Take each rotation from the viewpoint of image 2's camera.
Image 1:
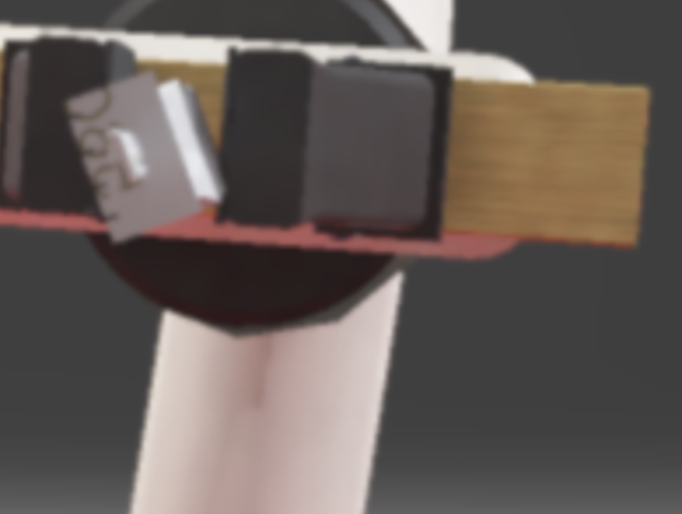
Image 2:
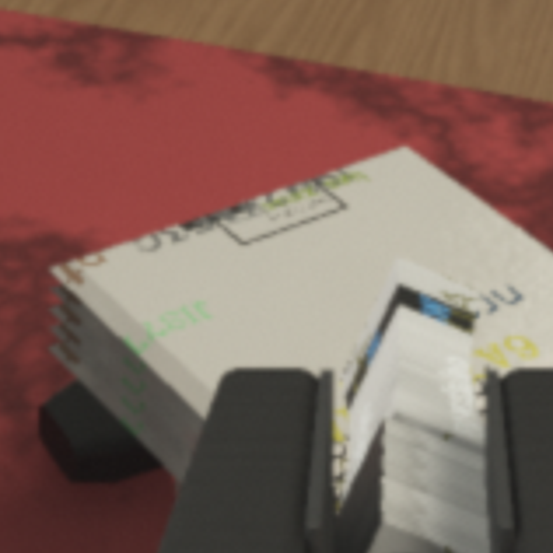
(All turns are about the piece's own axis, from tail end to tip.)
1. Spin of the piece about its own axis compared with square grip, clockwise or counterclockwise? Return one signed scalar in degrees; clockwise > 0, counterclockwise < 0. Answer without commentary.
24
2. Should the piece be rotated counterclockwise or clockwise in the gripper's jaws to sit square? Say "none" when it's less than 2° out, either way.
counterclockwise
